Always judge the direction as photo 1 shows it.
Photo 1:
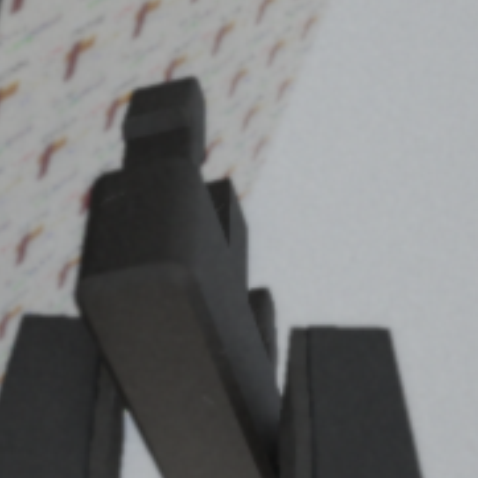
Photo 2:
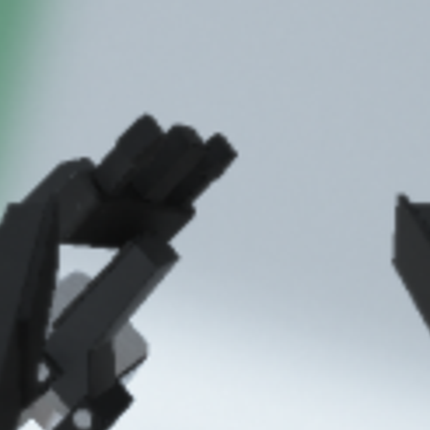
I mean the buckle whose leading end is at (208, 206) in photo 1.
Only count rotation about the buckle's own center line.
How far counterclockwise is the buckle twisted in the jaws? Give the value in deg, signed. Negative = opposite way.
+18

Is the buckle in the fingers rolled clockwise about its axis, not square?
No
